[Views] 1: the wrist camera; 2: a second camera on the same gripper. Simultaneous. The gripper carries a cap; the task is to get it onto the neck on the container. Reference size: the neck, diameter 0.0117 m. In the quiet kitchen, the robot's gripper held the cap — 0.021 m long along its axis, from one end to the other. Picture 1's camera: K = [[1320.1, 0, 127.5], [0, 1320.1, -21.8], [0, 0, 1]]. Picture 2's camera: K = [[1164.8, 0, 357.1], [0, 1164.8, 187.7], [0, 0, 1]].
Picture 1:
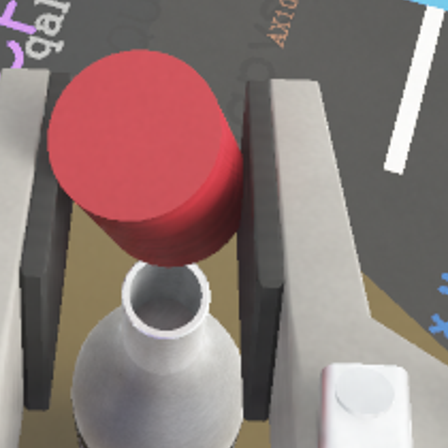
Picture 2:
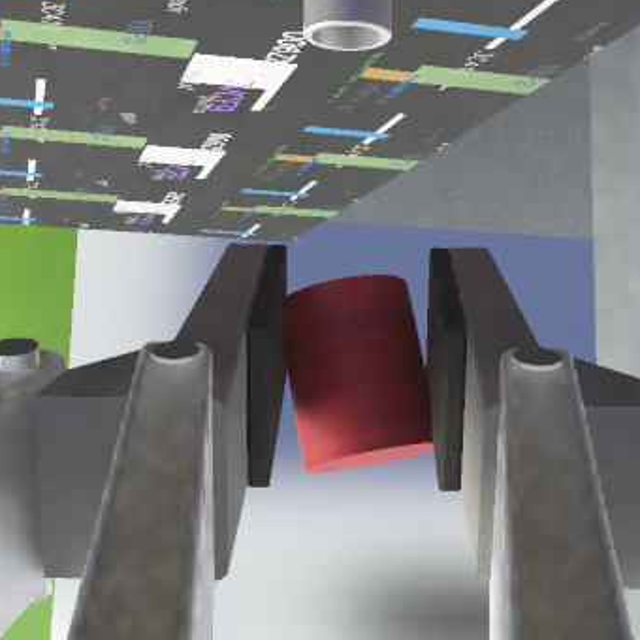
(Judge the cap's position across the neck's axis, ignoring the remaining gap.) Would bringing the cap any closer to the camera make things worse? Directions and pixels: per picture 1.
No

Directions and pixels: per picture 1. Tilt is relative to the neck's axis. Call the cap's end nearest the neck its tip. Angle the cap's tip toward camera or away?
toward

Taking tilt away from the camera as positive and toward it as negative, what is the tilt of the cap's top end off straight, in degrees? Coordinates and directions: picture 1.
-7.7°

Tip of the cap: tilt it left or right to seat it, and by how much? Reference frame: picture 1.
Left by 11.5°

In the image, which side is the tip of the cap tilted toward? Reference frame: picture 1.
Right

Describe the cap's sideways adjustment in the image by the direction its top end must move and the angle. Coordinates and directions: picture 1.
Right, 11.5°
